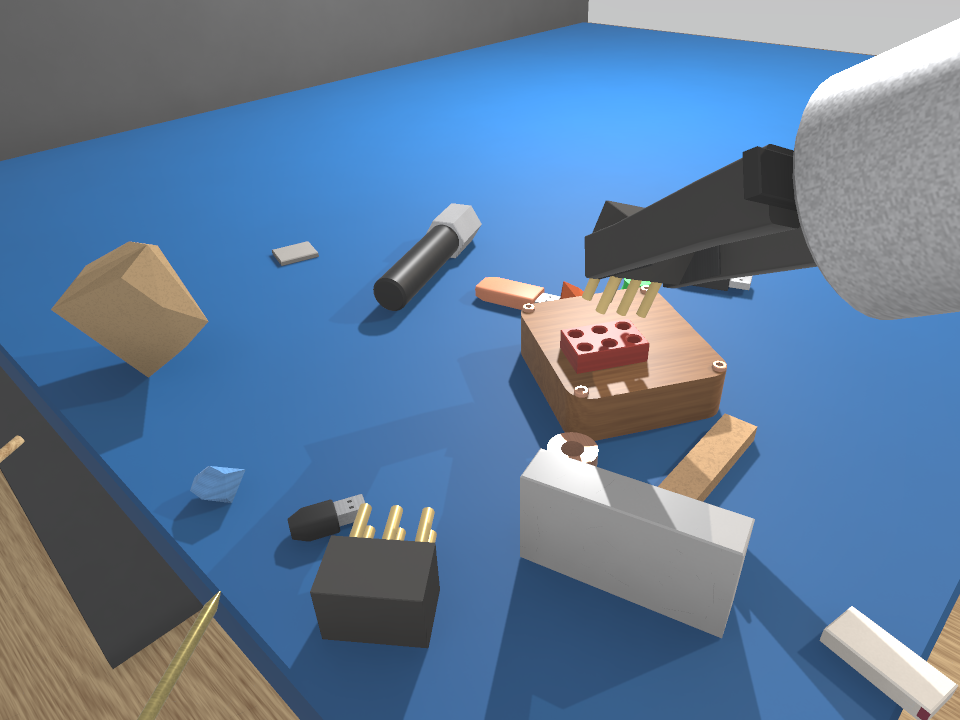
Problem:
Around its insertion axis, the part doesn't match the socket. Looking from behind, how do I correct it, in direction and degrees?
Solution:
Clockwise by 9.9°
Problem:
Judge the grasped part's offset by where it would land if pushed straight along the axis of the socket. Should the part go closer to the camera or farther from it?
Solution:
Closer
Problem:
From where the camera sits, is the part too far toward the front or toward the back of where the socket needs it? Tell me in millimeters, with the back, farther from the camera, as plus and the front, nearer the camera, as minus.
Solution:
+3 mm
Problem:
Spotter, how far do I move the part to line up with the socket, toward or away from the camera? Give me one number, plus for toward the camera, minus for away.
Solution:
+3 mm
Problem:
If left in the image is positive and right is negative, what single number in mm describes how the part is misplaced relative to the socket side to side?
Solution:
-3 mm
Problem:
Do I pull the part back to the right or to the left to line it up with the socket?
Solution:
left
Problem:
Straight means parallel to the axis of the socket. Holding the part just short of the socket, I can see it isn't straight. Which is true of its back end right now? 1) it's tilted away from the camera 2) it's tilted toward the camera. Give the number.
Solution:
1
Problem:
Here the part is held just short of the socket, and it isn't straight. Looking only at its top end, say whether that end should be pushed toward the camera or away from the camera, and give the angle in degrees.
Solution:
Toward the camera, 8.7°
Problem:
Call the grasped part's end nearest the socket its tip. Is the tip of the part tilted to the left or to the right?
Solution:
The tip is tilted to the left.
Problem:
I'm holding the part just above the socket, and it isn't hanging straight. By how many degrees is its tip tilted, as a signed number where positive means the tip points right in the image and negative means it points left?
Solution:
-18.5°
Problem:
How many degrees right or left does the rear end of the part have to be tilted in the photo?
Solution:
18.5° left.
